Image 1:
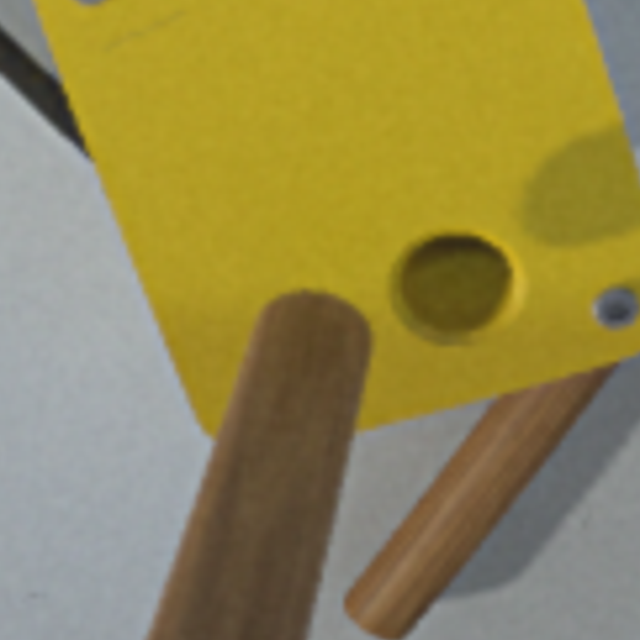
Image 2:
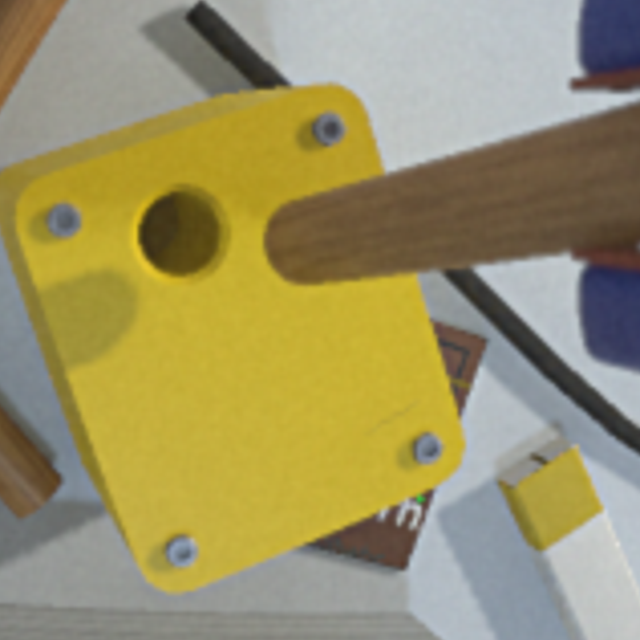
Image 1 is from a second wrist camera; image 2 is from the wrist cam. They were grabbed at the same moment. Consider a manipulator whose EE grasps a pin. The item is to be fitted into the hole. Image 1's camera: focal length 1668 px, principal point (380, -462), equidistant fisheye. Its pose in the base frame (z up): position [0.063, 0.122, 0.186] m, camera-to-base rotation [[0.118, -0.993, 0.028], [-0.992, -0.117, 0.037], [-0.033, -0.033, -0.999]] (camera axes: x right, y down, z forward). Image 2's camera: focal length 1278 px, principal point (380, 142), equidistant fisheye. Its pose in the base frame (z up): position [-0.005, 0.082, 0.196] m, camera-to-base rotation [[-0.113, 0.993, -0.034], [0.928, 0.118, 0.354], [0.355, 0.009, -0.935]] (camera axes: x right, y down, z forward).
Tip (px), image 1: (313, 338)
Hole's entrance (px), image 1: (457, 287)
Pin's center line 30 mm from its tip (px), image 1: (244, 580)
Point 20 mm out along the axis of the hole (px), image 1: (459, 391)
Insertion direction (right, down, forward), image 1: [0.03, 0.03, 1.00]
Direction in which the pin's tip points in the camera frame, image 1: [0.11, -0.12, 0.99]
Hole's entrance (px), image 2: (181, 234)
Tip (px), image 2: (304, 242)
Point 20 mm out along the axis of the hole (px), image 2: (221, 250)
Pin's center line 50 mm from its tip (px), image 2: (551, 192)
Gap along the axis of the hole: 0.0111 m
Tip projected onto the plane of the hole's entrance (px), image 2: (276, 234)
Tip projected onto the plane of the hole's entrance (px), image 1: (322, 284)
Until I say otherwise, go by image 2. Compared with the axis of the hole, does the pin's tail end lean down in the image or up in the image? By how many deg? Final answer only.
Up, 9°
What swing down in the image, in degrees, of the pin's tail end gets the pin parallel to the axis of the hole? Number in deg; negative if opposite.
+9
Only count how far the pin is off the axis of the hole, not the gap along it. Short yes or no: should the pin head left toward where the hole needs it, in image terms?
Yes
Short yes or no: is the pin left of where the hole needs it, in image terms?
No
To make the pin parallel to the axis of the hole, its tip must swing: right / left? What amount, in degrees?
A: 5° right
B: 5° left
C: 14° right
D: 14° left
A
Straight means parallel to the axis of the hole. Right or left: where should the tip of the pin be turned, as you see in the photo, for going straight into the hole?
right
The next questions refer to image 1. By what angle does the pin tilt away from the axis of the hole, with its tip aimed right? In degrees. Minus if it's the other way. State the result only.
+4
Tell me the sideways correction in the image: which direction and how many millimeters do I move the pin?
Right, 11.6 mm
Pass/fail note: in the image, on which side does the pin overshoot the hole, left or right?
Left
